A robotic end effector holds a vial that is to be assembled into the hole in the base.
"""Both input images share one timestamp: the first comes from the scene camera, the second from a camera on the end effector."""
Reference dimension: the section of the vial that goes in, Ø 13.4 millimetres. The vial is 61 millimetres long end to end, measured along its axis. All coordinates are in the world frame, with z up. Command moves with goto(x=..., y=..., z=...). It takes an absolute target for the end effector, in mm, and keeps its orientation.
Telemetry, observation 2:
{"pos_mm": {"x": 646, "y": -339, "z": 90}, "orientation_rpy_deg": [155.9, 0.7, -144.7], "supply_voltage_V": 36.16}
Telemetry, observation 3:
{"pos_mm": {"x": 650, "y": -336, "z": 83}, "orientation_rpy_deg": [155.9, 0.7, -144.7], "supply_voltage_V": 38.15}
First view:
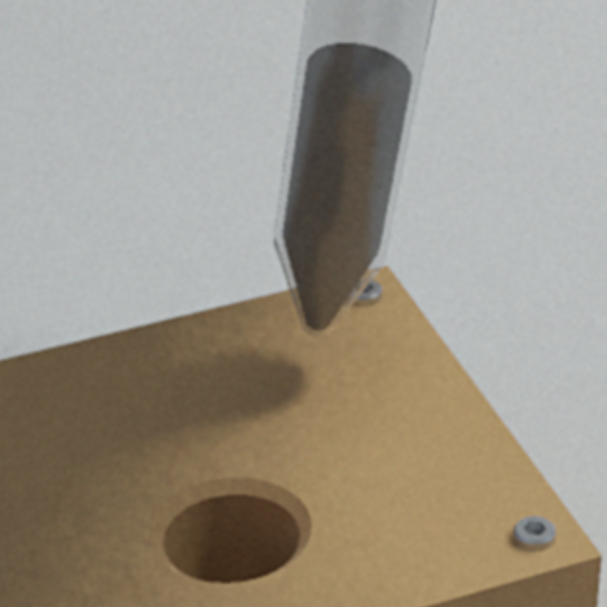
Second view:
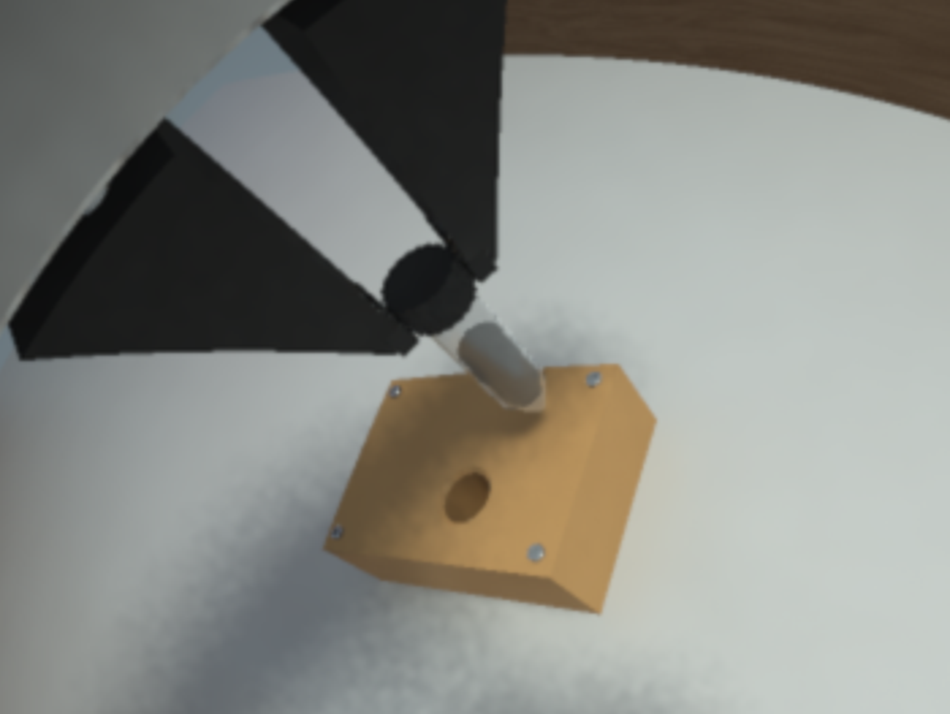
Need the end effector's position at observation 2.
{"x": 646, "y": -339, "z": 90}
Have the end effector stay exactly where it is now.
goto(x=650, y=-336, z=83)
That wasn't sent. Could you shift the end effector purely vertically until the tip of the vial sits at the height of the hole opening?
goto(x=650, y=-336, z=78)
